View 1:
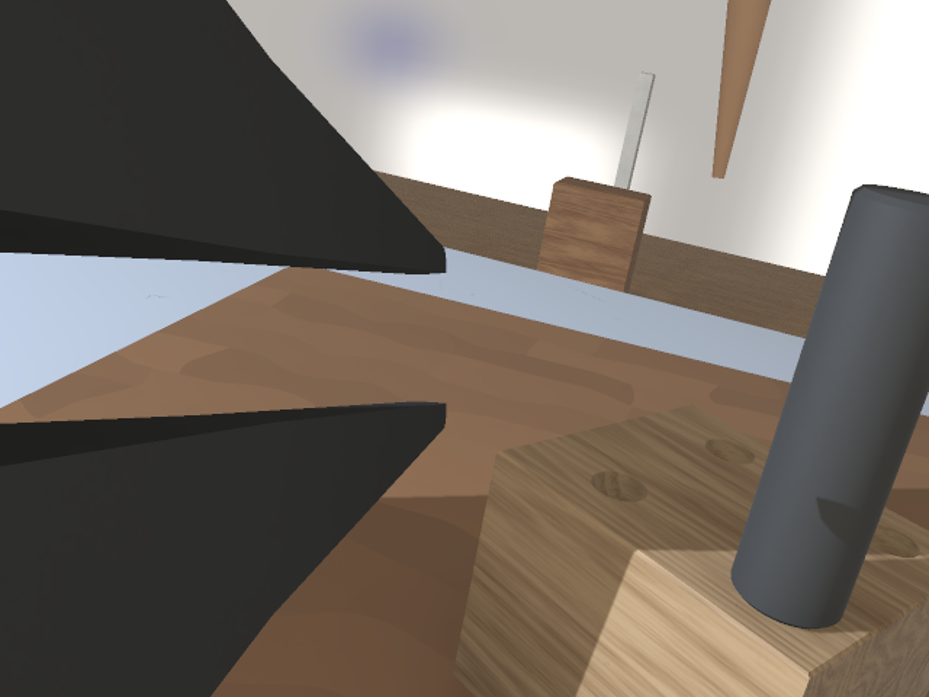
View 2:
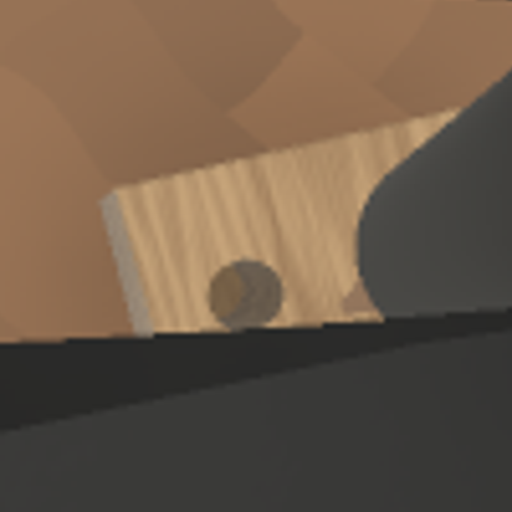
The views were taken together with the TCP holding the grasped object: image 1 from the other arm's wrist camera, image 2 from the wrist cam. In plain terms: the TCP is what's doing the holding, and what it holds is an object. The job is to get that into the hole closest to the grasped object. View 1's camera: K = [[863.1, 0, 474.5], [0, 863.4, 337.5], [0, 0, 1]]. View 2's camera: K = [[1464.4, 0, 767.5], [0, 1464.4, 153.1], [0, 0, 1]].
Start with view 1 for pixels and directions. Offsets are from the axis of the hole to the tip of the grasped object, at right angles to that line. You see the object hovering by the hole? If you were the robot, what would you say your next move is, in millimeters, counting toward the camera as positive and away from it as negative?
+2.7 mm
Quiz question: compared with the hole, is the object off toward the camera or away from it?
Away from it
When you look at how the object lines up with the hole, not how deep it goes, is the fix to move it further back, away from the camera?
No
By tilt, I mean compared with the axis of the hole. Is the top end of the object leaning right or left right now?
Left
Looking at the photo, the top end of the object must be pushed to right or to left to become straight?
right
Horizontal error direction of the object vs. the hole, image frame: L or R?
R
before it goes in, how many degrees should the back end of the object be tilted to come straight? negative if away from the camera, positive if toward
+5°
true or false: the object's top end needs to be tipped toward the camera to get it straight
true
